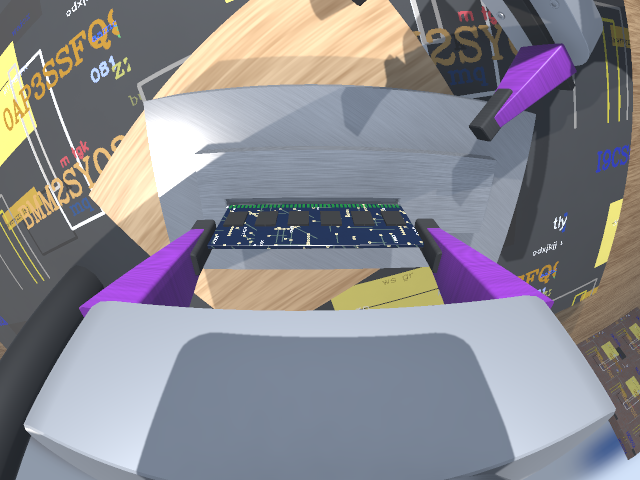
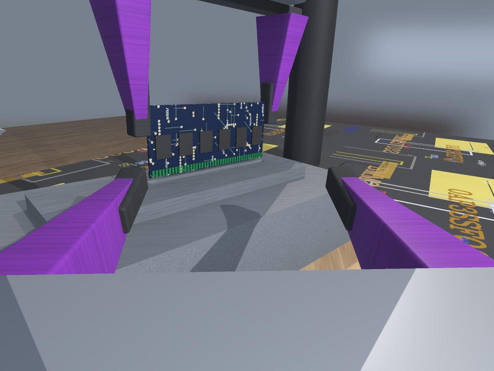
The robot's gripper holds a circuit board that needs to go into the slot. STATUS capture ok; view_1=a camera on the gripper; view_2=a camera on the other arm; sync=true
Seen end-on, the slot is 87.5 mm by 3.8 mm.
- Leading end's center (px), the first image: (315, 205)
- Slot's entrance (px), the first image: (312, 202)
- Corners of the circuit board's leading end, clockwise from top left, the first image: (233, 204), (396, 204), (395, 207), (233, 207)
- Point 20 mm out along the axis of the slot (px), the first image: (312, 221)
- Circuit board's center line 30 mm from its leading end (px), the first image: (316, 236)
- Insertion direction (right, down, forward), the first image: [-0.04, -0.50, 0.86]
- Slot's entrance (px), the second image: (215, 169)
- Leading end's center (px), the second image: (213, 166)
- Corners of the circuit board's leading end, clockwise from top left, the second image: (152, 177), (258, 157), (259, 157), (153, 178)
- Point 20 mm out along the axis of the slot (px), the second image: (215, 137)
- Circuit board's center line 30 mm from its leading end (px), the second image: (213, 117)
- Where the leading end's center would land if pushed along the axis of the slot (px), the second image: (213, 169)
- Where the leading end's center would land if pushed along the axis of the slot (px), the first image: (315, 203)
